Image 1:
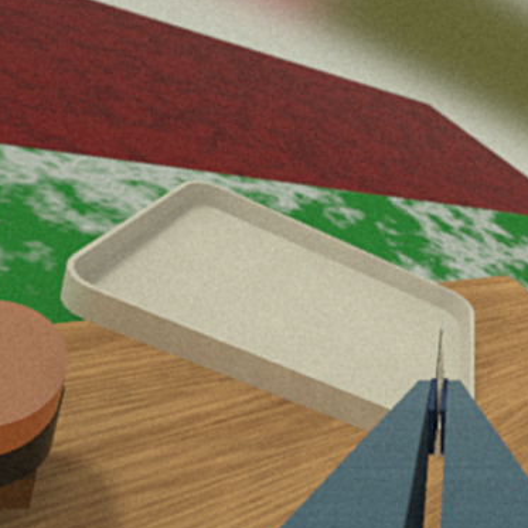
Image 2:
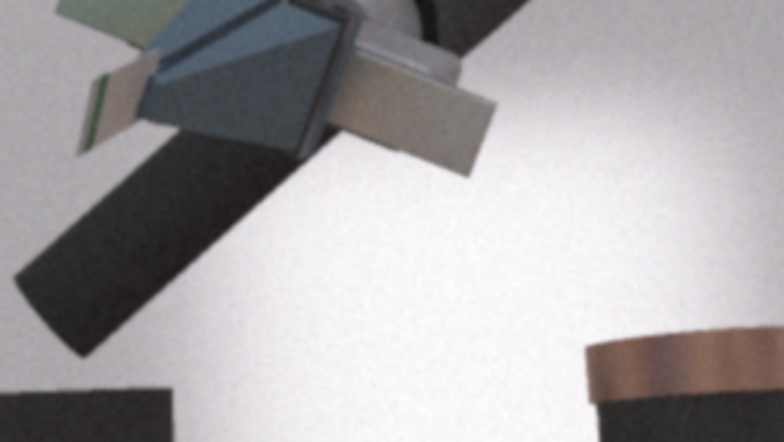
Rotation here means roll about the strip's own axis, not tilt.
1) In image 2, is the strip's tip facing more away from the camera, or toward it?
Toward

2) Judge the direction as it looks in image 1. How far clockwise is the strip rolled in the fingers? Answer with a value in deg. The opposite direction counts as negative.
6
